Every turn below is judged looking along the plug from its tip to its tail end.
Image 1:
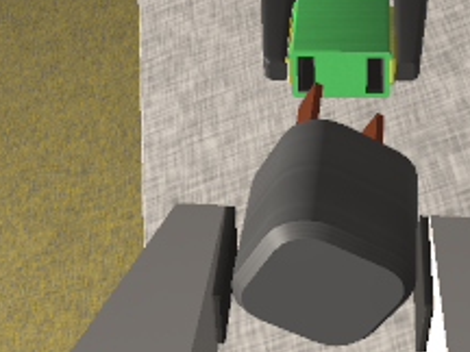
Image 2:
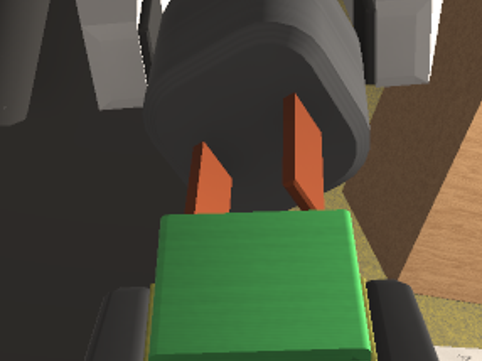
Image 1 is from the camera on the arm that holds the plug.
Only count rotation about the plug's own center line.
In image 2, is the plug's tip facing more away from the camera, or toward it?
toward

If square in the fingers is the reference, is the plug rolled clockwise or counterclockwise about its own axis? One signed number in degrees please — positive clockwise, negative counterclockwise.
-27

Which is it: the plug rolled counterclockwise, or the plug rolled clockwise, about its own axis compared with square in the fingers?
counterclockwise
